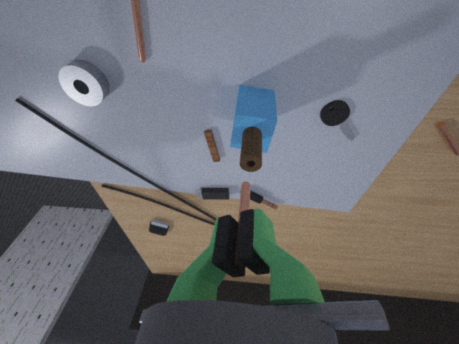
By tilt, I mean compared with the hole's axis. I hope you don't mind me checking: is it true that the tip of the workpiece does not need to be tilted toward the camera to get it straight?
Yes
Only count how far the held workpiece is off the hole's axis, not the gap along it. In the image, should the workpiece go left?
No
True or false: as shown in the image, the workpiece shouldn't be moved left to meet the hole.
True
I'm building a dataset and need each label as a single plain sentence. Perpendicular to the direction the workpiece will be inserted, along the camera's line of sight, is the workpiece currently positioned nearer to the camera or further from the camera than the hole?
It is positioned nearer to the camera.
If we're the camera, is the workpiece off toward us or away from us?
toward us
